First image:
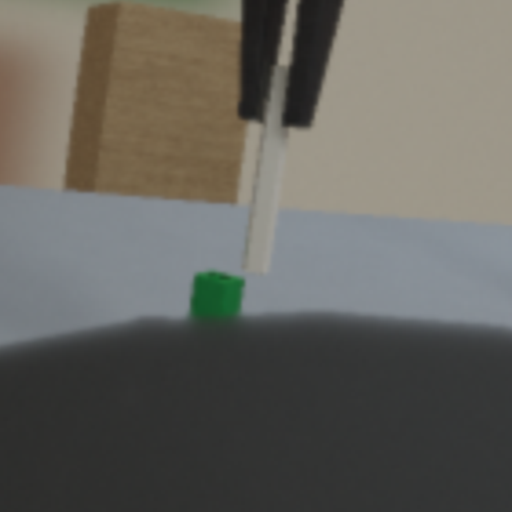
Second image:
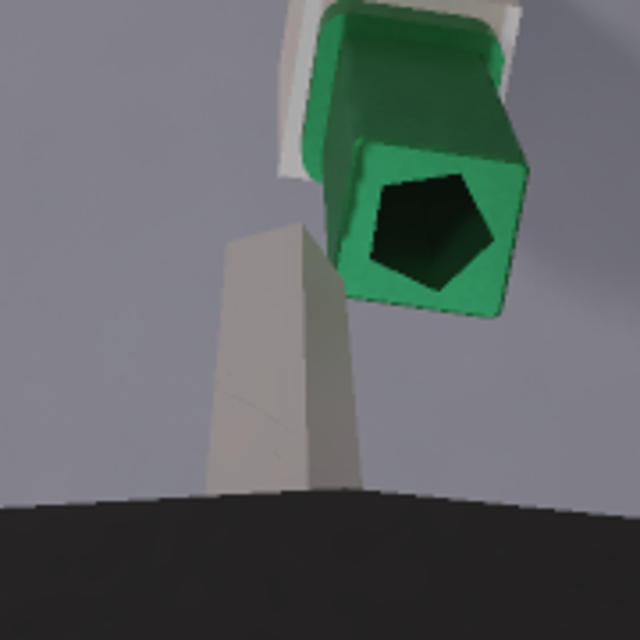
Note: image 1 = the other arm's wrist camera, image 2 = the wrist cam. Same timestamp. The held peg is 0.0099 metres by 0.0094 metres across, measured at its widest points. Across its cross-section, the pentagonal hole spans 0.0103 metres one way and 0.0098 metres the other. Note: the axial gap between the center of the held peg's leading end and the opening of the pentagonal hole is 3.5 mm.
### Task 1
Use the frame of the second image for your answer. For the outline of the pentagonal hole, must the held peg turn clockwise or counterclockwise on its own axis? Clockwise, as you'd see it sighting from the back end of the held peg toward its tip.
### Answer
Clockwise

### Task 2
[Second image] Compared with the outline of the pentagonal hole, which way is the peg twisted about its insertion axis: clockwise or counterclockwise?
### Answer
It's twisted counterclockwise.

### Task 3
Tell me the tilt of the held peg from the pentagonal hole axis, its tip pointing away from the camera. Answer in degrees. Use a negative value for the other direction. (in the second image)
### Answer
0.0

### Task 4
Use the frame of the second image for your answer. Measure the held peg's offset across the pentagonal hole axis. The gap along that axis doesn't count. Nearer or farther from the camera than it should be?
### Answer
farther
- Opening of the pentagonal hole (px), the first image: [219, 276]
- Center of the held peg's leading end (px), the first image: [254, 272]
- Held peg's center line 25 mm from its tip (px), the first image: [264, 204]
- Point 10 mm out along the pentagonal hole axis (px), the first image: [223, 249]
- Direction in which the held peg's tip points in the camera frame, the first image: [-0.14, 0.99, 0.06]
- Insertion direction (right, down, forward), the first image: [-0.14, 0.99, 0.06]
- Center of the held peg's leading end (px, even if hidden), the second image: [279, 277]
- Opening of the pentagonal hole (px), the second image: [429, 230]
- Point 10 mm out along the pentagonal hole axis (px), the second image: [438, 271]
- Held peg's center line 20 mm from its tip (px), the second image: [278, 374]
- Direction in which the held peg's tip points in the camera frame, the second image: [0.00, -0.27, 0.96]
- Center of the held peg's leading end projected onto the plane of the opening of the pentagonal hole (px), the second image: [279, 263]
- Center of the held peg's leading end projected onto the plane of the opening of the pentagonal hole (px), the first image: [253, 281]
